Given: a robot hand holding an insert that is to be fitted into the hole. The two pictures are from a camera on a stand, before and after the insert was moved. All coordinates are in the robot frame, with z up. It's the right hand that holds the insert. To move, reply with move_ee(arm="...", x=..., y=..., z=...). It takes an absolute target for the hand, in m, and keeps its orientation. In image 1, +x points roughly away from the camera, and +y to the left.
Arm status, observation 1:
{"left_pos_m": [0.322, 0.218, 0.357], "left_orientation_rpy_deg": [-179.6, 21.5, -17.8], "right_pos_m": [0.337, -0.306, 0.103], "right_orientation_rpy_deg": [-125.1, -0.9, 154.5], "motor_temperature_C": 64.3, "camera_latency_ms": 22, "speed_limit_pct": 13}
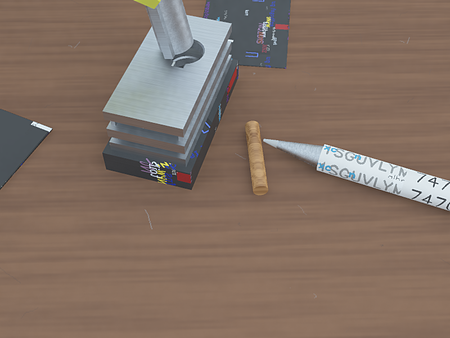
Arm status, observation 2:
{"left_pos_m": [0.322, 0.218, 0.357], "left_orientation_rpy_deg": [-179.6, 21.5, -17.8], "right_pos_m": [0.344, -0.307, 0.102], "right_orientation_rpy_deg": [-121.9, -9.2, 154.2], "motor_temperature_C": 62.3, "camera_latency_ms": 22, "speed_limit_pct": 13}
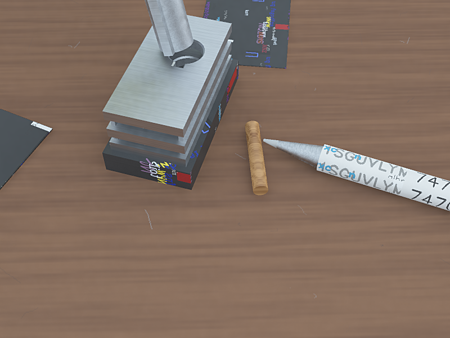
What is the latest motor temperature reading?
62.3 C
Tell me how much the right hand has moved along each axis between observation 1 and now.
[0.007, -0.001, -0.001]
